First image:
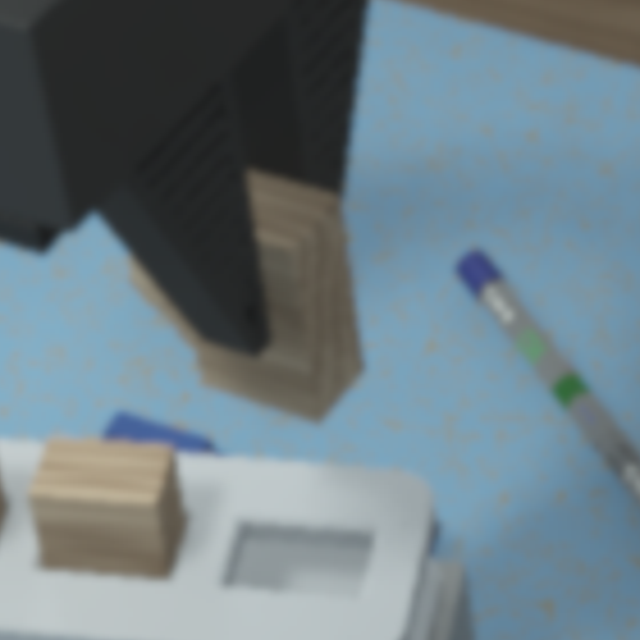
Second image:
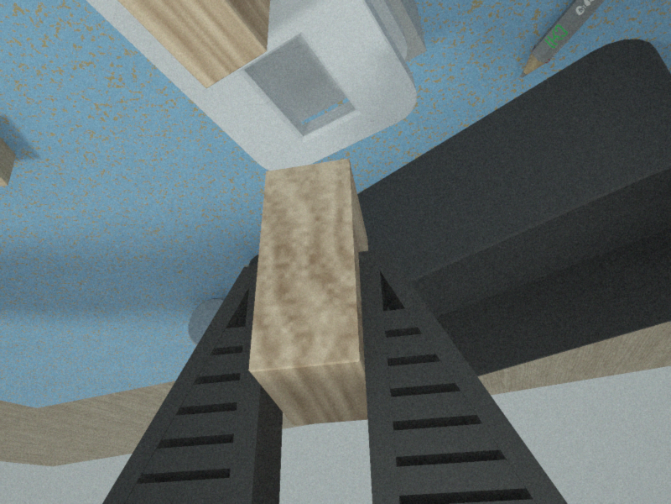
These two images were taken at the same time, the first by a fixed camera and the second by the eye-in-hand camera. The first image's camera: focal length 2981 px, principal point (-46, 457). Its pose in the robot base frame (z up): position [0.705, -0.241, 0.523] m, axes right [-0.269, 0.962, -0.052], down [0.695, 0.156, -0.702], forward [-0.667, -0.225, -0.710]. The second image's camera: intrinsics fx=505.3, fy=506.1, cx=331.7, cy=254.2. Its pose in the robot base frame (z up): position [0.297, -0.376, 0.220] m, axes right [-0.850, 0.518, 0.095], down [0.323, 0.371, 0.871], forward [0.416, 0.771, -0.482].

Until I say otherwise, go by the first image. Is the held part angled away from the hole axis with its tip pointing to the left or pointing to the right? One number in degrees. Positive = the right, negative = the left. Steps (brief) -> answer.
Tip at (283, 379)
30 mm back along its center line: (261, 246)
If it were straight, that would be at (267, 246)
The difference has a component of 6.3 px to the left
At about 6.07 px/mm, that's 6.3 / 6.07 = 1.0 mm
Its back end leans asin(1.0 / 30) = 2° that way, so its tip points to the right
So: 2
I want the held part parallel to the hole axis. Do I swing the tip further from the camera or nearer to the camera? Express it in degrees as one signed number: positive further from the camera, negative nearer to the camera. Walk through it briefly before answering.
Tip at (283, 379)
30 mm back along its center line: (261, 246)
If it were straight, that would be at (267, 246)
The difference has a component of 1.2 px further from the camera
At about 3.87 px/mm, that's 1.2 / 3.87 = 0.3 mm
Its back end leans asin(0.3 / 30) = 1° that way, so its tip points nearer to the camera
So: 1
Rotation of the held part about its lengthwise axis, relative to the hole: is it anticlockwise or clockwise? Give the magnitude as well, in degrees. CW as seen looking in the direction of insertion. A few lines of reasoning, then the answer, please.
Across its tip, its midline runs from (226, 360) to (342, 398)
Matched to the hole, that would run from (216, 376) to (351, 381)
So it's rolled about 21° clockwise
So: clockwise, 21°
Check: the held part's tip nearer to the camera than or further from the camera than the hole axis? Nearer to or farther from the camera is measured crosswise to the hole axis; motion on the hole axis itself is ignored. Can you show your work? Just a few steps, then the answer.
The first image: tip at (283, 379), hole at (299, 555)
The second image: tip at (321, 207), hole at (302, 93)
Let g be the gap along the axis, d the offset away from the first image's camera, and s the offset to the right in the first image
s ≈ 0.8 mm
In the first image it looks 30.6 mm out along the axis: 0.7 g + 0.72 d = 30.6
In the second image it looks 21.4 mm out along the axis: 0.61 g - 0.61 d + 0.51 s = 21.4
Solving: g = 39.0 mm, d = 4.6 mm
So: further
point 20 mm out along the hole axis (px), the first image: (290, 476)
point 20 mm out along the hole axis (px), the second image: (302, 150)
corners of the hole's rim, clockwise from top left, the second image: (243, 72), (301, 37), (356, 112), (303, 139)
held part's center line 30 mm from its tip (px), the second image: (321, 345)
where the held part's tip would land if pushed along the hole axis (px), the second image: (317, 83)
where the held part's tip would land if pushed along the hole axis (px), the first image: (302, 536)
